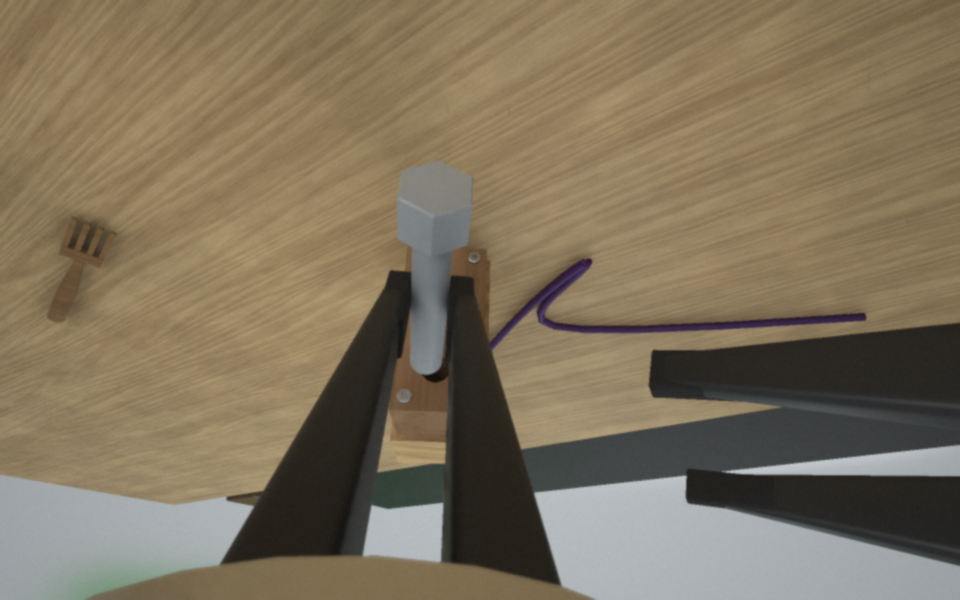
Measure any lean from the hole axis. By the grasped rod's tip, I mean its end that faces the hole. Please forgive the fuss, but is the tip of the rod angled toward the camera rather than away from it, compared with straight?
Yes
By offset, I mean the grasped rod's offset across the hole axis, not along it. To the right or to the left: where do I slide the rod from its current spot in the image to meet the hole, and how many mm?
To the right, 3.3 mm
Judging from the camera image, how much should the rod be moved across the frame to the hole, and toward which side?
3.3 mm toward the right
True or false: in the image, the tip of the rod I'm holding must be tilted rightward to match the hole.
True
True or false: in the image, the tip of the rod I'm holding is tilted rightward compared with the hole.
False
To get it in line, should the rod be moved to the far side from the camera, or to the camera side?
To the far side from the camera, 5.0 mm.
